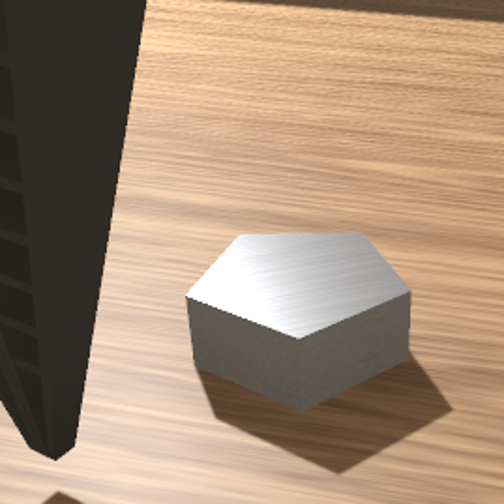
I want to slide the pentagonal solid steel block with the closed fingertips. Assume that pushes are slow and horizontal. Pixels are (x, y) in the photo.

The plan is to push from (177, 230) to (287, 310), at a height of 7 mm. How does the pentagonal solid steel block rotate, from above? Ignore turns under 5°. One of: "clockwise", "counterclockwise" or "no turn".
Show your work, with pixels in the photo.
In the photo, it goes mostly right.
The center of mass is at (301, 309). Projected to the push's height, it's at (302, 321).
The push's line passes through the center of mass.
Pushing right, through the center of mass, slides it with almost no turn.
Answer: no turn
